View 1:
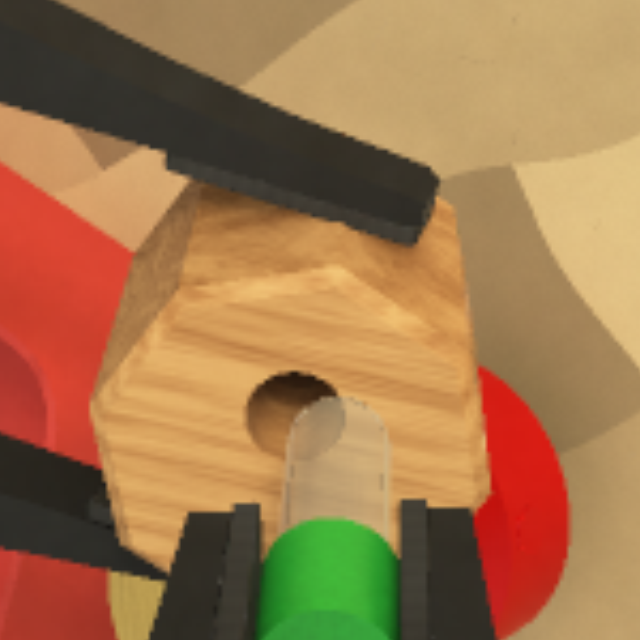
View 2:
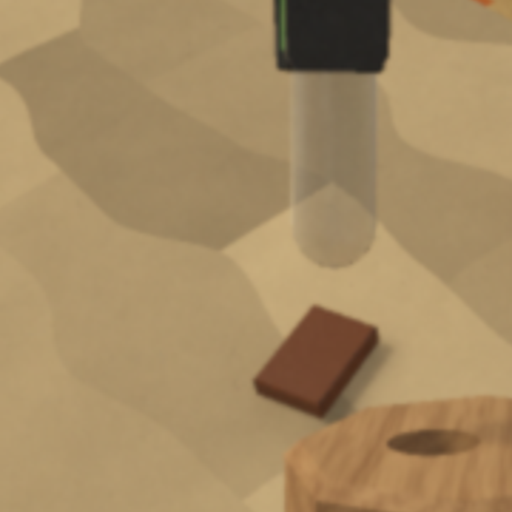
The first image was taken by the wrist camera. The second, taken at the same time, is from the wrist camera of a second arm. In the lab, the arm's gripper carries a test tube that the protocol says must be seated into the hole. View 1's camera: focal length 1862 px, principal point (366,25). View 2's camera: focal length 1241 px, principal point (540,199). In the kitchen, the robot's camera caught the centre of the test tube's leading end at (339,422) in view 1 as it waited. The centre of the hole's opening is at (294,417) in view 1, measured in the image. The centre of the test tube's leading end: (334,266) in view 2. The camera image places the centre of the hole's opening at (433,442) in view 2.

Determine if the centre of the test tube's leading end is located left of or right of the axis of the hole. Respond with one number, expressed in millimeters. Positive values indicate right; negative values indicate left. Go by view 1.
+4.6

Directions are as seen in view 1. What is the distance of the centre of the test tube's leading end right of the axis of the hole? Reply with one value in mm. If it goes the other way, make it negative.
+4.6

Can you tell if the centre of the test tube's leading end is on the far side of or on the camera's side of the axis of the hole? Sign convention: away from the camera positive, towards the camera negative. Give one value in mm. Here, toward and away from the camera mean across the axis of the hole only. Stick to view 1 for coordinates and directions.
-10.9

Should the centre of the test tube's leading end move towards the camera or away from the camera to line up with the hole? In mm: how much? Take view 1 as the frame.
10.9 mm away

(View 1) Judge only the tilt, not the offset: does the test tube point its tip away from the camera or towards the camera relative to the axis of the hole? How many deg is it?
1° towards

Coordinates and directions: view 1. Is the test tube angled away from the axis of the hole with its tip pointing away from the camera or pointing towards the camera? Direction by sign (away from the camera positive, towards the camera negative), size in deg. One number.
-1

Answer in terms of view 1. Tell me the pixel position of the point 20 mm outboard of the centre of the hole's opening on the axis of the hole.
(286,520)

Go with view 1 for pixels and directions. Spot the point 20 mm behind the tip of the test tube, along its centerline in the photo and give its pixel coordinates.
(333,543)

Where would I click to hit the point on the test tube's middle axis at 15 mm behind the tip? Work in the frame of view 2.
(334,137)

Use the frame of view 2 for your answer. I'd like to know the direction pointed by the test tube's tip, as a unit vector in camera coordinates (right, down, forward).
[-0.01, 0.99, 0.10]

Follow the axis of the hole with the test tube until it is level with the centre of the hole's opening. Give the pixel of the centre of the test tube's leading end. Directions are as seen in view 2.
(337,435)

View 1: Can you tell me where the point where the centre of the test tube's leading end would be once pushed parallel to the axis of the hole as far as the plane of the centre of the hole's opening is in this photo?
(343,327)
